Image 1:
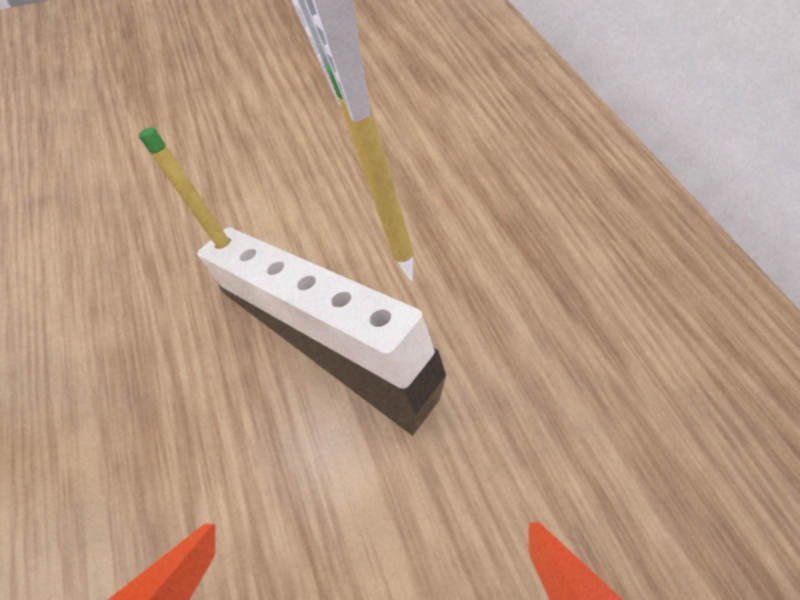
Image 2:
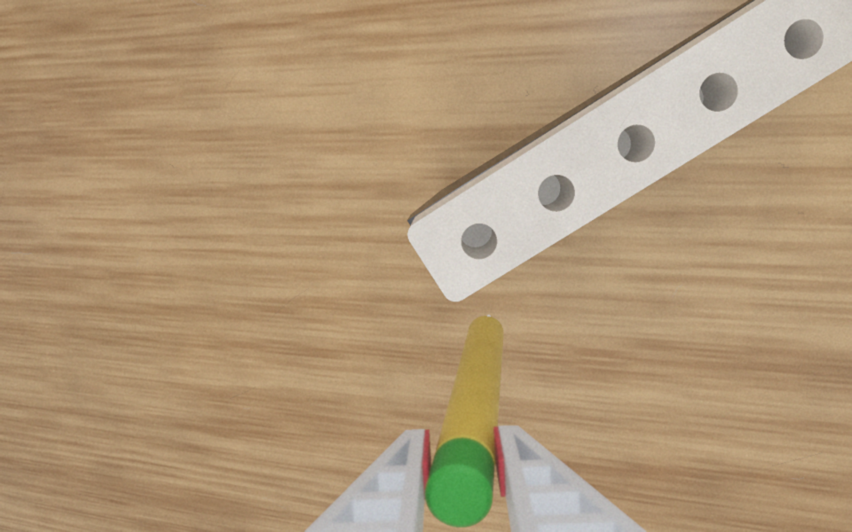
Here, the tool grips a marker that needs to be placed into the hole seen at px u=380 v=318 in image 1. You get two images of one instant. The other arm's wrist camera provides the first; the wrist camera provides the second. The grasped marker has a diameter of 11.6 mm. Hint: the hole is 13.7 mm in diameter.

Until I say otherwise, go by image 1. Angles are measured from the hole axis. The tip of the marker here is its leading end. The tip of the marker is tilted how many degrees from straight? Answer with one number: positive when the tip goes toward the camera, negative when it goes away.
-5.8°
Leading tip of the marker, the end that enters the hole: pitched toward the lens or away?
Away
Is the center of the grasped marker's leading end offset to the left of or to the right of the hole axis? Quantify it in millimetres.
25 mm right
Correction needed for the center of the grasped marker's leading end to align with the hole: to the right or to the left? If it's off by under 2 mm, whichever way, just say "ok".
Left
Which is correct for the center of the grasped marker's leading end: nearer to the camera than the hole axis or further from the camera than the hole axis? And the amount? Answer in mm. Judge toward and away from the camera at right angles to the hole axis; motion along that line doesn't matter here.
4 mm further
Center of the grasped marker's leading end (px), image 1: [411, 280]
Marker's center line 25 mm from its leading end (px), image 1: [402, 251]
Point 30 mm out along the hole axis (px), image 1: [365, 283]
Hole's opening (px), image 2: [479, 241]
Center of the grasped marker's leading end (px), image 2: [488, 316]
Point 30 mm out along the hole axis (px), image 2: [483, 253]
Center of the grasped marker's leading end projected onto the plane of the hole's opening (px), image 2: [486, 306]
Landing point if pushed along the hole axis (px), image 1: [417, 297]
